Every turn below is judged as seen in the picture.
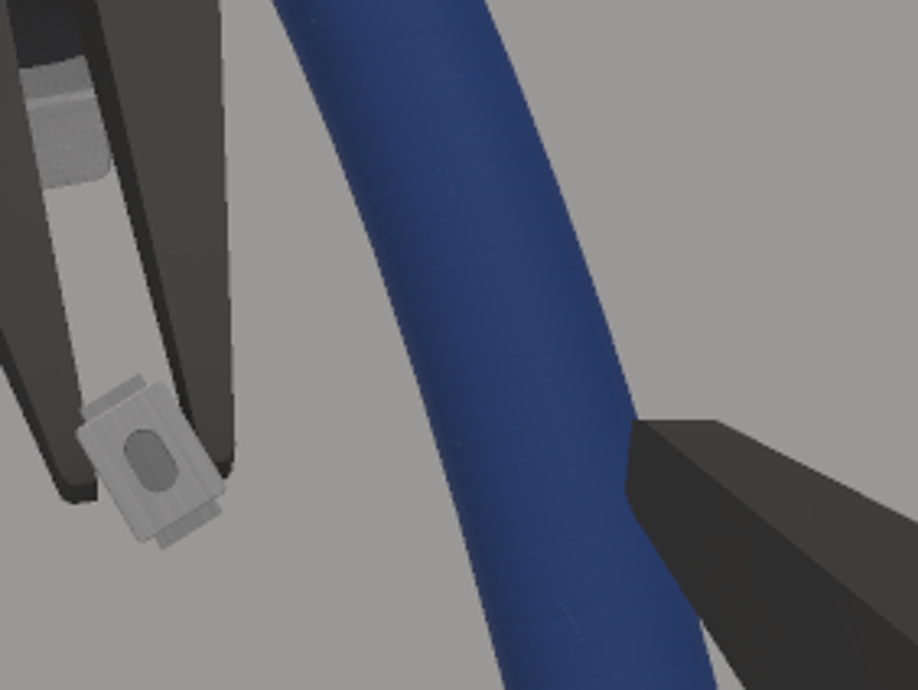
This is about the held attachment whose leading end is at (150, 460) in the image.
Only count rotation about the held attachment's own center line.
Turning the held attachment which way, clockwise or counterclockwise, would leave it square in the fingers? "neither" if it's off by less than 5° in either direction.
Clockwise
